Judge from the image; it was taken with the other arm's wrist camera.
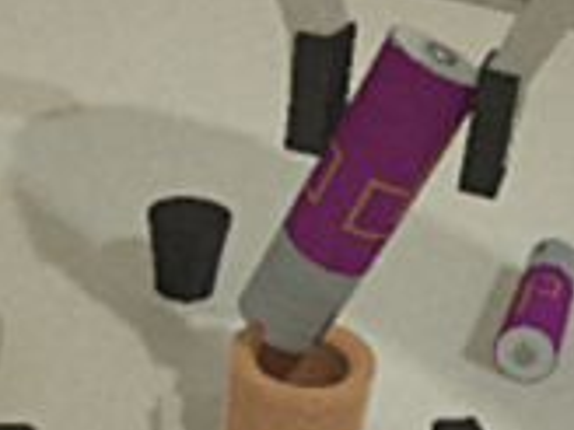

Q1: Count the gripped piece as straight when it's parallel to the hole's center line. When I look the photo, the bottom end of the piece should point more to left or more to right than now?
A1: right

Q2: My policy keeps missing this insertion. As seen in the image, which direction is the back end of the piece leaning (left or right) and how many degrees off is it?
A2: Right, 19.9 degrees

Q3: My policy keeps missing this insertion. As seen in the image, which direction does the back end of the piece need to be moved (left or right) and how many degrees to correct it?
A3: Left, 19.9 degrees

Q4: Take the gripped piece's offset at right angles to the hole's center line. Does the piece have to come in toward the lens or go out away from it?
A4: in

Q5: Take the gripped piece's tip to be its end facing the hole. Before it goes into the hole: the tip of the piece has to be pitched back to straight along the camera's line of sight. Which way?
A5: Toward the lens

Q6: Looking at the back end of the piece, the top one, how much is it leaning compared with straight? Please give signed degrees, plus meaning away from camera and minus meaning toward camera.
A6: -6.4°

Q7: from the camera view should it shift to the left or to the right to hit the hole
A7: to the right
